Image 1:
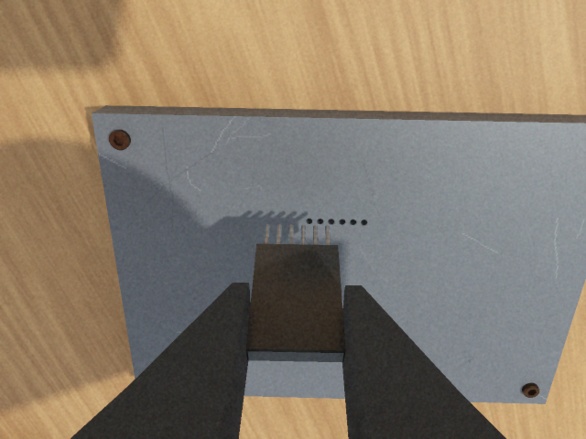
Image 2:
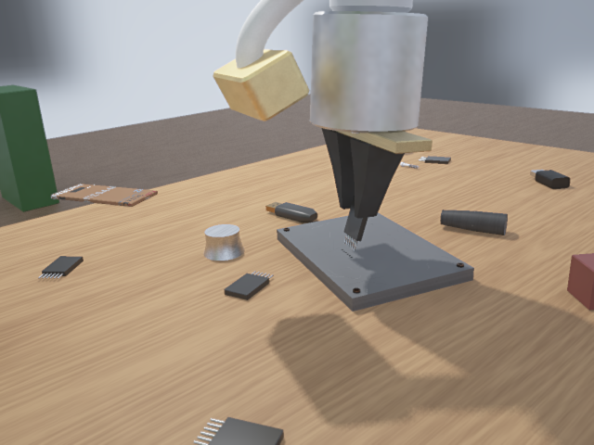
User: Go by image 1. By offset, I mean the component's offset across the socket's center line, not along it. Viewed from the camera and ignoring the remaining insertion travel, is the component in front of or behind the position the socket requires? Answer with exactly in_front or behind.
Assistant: in_front
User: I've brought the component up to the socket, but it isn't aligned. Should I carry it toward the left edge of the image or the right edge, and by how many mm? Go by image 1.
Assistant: The right edge, 8.7 mm
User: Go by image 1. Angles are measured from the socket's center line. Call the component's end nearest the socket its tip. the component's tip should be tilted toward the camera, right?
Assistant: no
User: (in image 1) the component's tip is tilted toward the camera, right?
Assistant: yes
